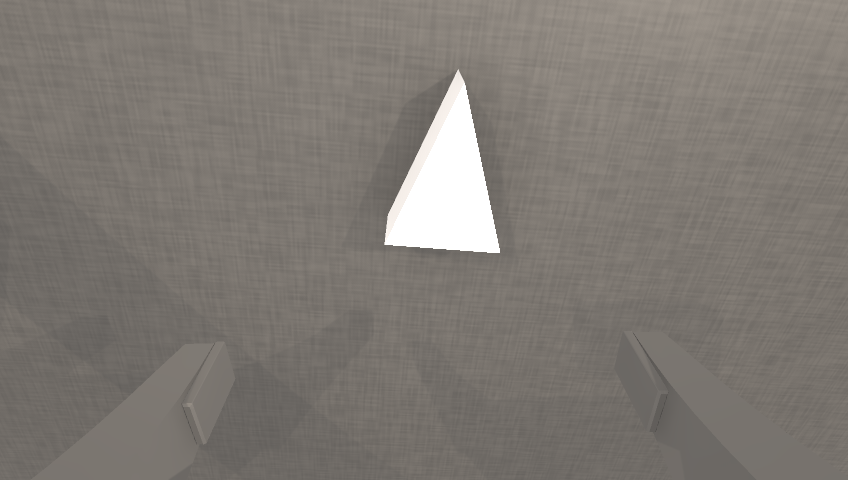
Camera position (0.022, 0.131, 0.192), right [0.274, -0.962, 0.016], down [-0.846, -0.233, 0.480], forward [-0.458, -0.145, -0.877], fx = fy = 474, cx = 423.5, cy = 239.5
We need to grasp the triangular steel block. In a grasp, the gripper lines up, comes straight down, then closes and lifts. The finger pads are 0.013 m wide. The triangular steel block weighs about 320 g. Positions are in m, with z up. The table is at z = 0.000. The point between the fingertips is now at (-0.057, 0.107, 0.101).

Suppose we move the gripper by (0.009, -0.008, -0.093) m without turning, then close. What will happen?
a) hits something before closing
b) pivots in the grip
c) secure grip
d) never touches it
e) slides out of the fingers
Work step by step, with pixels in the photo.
Open fingertips: (328, 191) and (560, 185)
Their height above the table: 0.008 m
Way in: clear.
The fingers overlap it by 0.019 m from their tips.
Width at the pads: 0.037 m
Once gripped, the pads press on it about 20° from head-on.
Weight: about 320 g
Center of mass: (447, 186), 0.003 m horizontally from the middle of where it's gripped
The pads can hold that.
Answer: c
